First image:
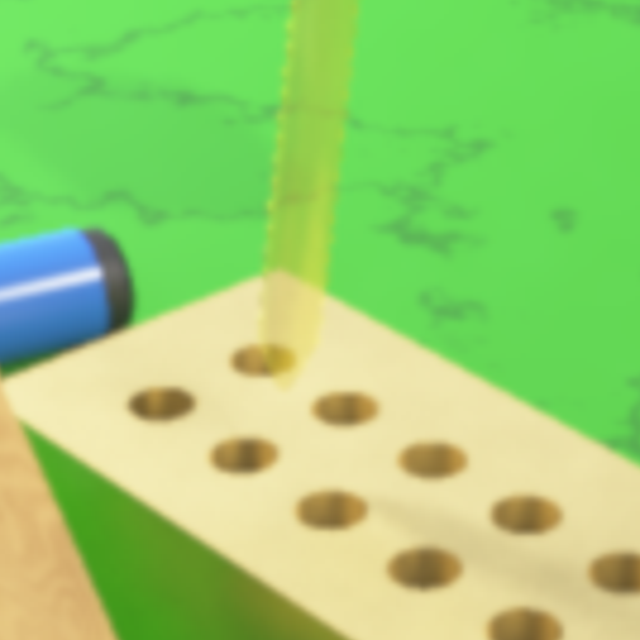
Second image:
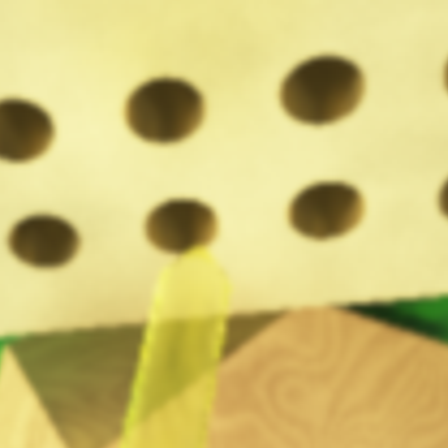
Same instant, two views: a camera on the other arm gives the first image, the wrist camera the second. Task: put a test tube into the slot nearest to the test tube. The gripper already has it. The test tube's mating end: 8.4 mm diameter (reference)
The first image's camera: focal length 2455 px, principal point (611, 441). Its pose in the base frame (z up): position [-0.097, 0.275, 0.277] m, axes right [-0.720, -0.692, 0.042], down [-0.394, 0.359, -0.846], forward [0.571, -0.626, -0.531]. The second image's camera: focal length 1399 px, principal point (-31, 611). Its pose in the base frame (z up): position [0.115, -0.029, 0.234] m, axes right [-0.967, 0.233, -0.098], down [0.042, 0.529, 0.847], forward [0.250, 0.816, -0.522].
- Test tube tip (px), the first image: (282, 388)
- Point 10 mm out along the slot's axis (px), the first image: (241, 393)

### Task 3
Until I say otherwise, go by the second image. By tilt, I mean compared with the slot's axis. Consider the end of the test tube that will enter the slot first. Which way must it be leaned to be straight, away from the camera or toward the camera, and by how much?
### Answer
Toward the camera, 13°

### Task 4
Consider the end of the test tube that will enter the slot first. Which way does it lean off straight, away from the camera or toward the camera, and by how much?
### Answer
Away from the camera, 13°

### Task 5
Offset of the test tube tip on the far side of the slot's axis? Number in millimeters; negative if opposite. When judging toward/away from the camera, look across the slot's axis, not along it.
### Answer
-5.0
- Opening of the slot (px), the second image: (181, 226)

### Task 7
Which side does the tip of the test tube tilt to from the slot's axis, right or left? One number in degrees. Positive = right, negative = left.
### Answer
6

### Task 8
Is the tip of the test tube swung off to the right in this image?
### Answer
Yes.
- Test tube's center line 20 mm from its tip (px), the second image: (182, 347)
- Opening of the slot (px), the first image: (243, 455)
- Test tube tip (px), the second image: (200, 254)
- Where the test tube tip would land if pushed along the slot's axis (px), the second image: (201, 196)
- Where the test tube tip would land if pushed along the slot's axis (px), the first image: (284, 452)

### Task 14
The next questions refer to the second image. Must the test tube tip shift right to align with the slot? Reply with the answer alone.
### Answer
No

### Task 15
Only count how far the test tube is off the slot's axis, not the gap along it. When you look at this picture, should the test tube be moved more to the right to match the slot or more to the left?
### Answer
left
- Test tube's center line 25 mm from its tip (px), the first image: (302, 210)
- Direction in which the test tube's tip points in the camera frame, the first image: [-0.15, 0.93, 0.33]
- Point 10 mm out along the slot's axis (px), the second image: (180, 282)
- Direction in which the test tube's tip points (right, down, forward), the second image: [0.22, -0.70, 0.68]

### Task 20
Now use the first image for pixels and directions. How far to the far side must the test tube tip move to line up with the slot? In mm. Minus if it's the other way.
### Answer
-0.5

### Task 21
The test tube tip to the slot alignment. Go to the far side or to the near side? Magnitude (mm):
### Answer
0.5 mm to the near side

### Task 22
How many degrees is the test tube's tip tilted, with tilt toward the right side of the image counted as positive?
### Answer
-8°

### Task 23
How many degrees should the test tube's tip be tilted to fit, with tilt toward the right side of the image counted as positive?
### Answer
8°
